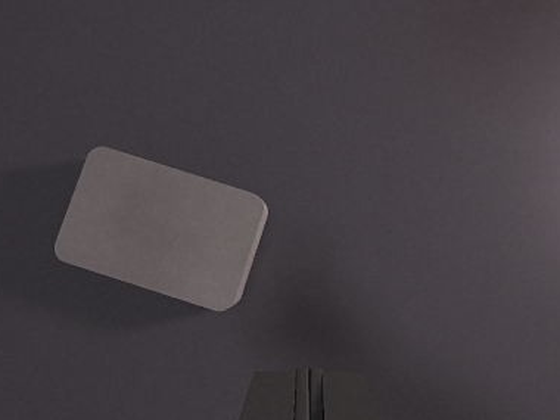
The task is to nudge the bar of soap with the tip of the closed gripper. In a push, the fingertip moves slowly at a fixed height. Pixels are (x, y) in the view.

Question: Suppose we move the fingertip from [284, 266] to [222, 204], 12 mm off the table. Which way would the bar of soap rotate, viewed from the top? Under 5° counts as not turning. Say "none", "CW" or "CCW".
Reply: CCW
